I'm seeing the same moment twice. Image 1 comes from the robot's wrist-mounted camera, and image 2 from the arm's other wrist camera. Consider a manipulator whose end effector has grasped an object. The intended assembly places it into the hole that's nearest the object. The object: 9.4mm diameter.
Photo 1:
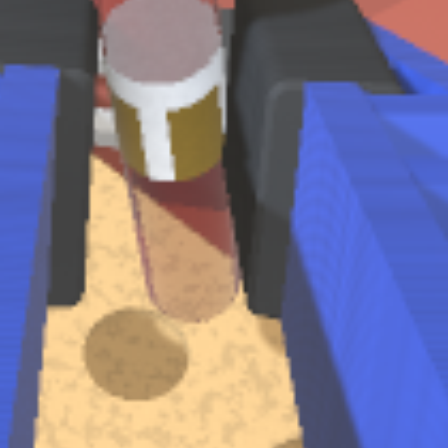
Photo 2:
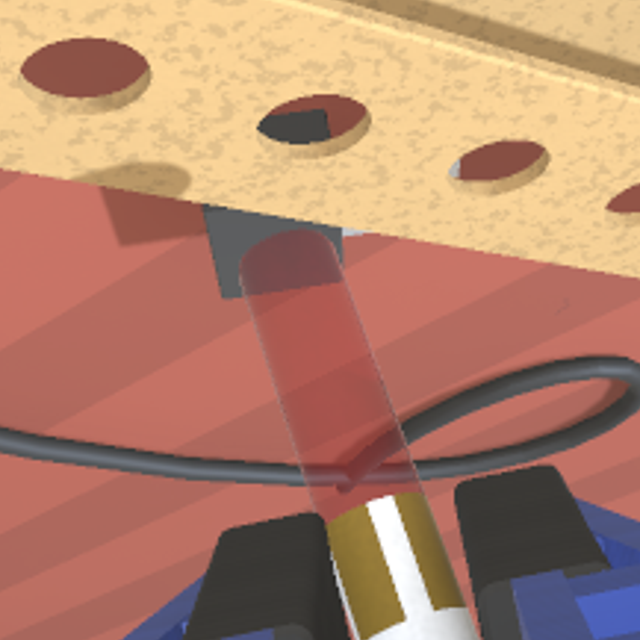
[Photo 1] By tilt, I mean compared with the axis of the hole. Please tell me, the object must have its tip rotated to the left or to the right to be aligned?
To the left.
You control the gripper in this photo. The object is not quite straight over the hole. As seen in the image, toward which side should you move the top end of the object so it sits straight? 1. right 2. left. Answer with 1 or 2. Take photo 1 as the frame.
1
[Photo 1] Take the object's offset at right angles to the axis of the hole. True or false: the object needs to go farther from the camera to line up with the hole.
False
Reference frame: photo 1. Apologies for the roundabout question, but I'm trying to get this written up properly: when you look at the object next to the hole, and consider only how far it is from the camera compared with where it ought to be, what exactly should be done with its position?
Move it closer to the camera
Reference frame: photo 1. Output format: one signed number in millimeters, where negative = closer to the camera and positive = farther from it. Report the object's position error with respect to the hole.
3
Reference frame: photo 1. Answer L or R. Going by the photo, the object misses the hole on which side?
R
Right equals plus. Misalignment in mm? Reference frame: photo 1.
5 mm
